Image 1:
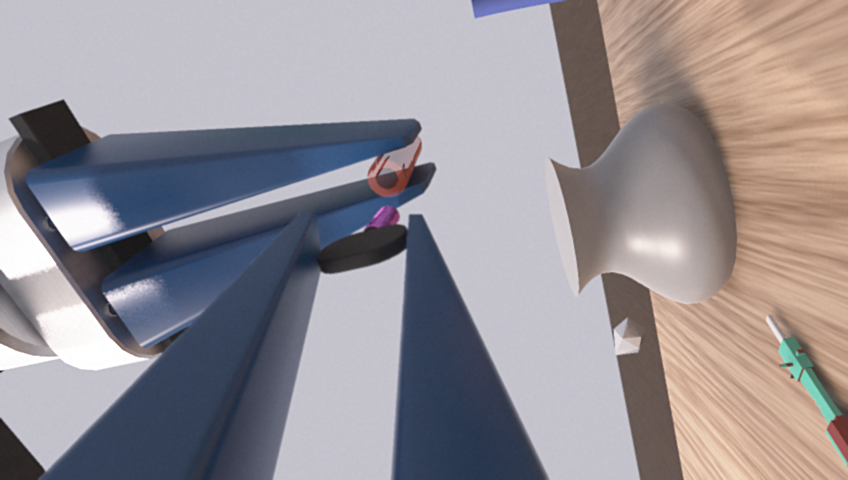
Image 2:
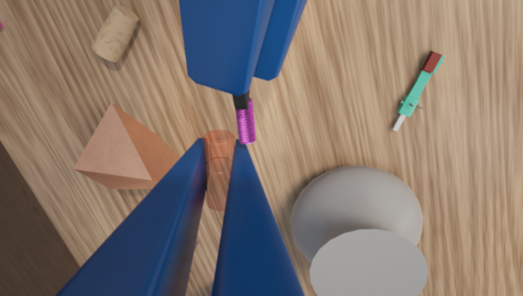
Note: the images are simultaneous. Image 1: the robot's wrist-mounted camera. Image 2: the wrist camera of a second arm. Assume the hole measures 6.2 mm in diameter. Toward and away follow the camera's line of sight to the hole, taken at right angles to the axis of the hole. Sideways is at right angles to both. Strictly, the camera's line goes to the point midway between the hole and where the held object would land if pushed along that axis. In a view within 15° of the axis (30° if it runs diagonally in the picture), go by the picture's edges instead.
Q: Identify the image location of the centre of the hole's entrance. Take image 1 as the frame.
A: (386, 178)
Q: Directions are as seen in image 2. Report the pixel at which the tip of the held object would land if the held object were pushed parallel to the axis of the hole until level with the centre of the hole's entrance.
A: (247, 141)
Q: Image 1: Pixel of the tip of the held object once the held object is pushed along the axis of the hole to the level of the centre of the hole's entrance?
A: (390, 214)
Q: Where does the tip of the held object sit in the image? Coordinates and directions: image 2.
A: (247, 140)
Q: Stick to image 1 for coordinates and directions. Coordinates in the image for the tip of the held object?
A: (390, 215)
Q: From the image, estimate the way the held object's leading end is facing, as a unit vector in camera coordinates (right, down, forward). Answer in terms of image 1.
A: [0.24, -0.39, 0.89]
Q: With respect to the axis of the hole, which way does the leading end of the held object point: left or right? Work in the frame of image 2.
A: Right
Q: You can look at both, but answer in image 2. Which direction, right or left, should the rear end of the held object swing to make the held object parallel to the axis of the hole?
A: Right
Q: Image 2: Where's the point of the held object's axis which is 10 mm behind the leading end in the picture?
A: (244, 114)
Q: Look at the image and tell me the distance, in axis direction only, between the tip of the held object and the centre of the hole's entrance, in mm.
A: 0
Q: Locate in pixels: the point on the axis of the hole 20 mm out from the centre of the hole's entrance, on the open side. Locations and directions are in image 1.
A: (370, 208)
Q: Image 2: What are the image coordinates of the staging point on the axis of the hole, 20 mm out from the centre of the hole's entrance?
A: (216, 81)
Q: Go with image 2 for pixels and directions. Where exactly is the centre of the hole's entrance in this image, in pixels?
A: (218, 136)
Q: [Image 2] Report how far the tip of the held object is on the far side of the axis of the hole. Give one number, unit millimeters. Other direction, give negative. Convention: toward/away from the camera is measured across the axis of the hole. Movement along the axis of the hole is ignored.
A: -4
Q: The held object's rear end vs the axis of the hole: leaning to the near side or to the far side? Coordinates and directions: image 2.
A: Near side
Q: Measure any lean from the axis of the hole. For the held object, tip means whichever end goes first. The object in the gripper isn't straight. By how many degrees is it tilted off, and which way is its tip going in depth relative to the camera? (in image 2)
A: 3°, tip away from the camera
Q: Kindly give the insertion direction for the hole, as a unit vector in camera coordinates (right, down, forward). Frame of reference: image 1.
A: [0.14, -0.46, 0.87]
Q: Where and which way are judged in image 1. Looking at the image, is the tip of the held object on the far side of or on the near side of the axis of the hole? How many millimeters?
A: 9 mm to the far side
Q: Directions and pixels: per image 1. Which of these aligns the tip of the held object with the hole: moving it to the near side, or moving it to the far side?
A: Near side
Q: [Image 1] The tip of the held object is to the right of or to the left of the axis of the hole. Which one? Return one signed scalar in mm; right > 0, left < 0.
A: +5
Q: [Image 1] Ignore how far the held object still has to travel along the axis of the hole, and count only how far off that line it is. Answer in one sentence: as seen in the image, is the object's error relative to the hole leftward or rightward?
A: Its error is rightward.
